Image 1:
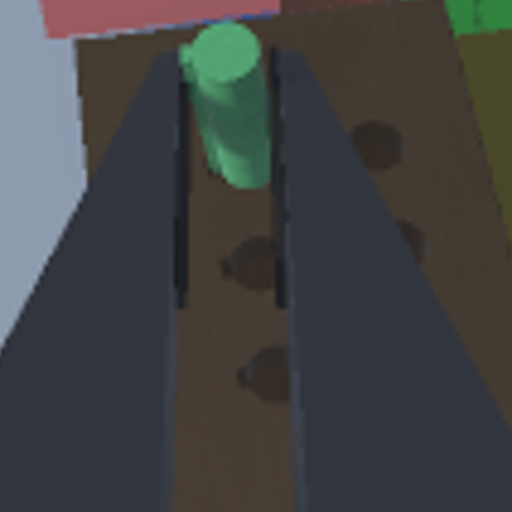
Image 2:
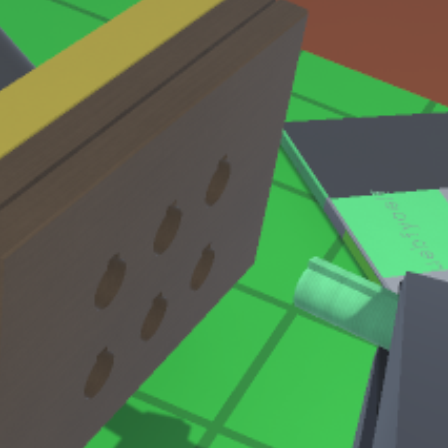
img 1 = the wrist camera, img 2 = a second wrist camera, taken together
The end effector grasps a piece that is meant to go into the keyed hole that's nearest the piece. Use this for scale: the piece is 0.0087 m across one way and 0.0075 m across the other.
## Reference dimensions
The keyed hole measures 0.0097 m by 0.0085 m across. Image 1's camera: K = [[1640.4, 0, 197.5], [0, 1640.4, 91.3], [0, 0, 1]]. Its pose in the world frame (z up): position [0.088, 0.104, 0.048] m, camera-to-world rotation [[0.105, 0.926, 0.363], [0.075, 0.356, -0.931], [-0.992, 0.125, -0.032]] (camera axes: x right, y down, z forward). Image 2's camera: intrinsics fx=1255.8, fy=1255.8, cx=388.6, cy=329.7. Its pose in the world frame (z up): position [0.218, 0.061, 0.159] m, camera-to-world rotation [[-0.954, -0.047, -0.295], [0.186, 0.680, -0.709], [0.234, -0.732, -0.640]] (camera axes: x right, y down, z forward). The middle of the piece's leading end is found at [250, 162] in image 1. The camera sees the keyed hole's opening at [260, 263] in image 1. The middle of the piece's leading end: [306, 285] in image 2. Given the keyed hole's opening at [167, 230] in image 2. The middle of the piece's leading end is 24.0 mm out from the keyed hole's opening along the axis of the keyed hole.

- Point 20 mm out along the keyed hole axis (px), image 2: [278, 283]
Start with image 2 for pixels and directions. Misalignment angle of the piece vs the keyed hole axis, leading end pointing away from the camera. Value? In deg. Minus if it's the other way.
8
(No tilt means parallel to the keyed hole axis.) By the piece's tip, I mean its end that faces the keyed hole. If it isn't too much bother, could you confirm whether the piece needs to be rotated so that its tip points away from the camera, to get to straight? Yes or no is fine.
No
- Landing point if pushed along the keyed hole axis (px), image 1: [253, 254]
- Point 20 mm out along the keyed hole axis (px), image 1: [258, 188]
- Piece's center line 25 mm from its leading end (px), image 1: [229, 68]
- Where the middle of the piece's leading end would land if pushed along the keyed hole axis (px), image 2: [173, 222]
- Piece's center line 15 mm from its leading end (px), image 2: [389, 323]
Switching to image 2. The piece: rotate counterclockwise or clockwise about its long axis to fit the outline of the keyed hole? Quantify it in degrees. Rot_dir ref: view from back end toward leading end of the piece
Counterclockwise, 7°
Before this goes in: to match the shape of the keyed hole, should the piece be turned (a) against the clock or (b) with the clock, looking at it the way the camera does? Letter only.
a
